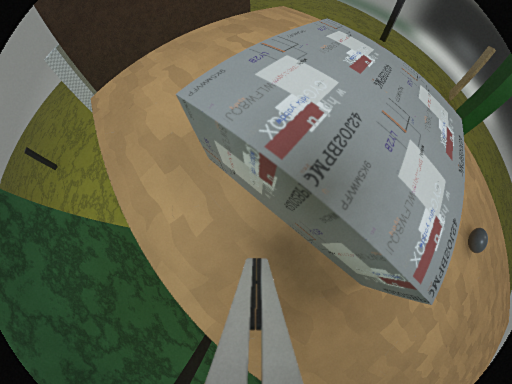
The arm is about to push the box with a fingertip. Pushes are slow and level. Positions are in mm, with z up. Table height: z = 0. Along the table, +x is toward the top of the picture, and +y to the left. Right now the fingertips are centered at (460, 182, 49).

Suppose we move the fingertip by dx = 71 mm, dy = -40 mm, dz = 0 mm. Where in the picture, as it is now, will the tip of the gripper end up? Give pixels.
(319, 140)

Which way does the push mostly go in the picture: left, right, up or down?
up

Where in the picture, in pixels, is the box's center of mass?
(361, 126)

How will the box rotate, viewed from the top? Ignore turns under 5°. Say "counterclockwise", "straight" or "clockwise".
clockwise
